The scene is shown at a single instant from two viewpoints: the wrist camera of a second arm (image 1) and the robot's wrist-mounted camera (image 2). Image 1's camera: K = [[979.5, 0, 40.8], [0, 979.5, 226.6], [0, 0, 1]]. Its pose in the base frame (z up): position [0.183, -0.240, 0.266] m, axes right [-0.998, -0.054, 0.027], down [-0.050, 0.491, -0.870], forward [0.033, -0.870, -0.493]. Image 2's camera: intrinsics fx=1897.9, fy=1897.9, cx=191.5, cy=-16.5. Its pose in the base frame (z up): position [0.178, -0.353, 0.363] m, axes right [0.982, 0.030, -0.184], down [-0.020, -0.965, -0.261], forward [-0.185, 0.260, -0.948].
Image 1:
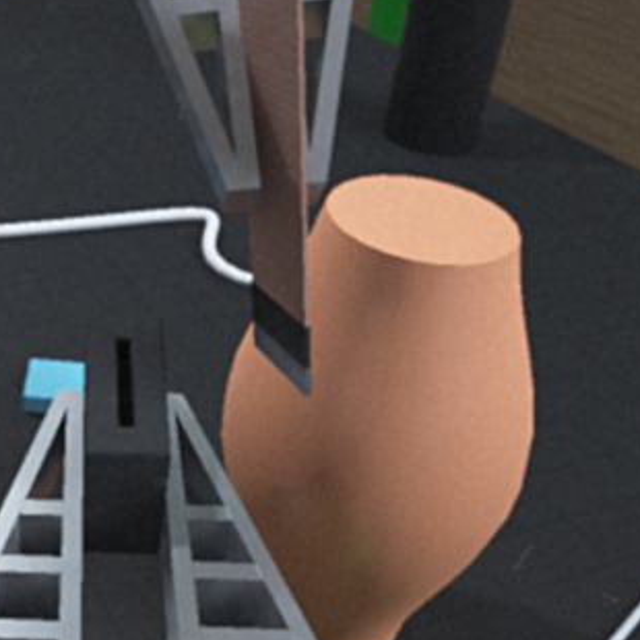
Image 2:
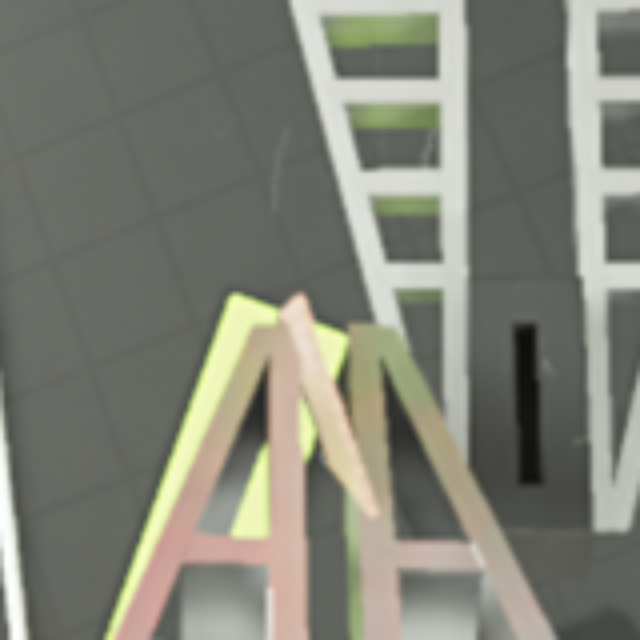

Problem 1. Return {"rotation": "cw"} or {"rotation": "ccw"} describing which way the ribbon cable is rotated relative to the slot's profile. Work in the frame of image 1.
{"rotation": "ccw"}
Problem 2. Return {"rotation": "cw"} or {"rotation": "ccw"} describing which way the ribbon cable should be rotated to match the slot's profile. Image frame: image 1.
{"rotation": "cw"}
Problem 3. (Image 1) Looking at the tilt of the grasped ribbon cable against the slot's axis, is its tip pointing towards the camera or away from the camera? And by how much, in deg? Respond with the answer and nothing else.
towards, 14 deg
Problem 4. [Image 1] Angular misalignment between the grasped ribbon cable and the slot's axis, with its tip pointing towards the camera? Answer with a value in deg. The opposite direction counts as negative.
14
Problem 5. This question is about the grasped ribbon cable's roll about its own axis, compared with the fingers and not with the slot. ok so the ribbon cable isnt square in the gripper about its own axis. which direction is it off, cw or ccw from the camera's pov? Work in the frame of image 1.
ccw
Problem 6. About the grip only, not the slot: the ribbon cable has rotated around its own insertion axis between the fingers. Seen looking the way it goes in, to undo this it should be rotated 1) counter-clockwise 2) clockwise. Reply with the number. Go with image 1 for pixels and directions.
2
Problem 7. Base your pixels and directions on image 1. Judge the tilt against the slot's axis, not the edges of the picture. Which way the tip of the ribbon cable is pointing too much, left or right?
It points too much to the right.
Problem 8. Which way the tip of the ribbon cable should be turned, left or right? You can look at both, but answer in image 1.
It should be turned to the left.
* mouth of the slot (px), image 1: (125, 380)
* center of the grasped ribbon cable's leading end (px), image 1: (281, 368)
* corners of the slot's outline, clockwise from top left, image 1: (116, 339), (131, 339), (134, 425), (118, 425)
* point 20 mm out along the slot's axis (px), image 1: (133, 271)
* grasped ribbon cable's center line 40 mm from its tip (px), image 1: (271, 71)
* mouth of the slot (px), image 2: (528, 400)
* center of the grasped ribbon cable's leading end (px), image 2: (303, 386)
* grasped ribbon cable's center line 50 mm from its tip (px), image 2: (329, 400)
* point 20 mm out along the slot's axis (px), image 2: (529, 337)
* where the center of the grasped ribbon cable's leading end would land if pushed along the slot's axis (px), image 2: (307, 395)
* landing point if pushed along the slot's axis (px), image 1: (277, 385)
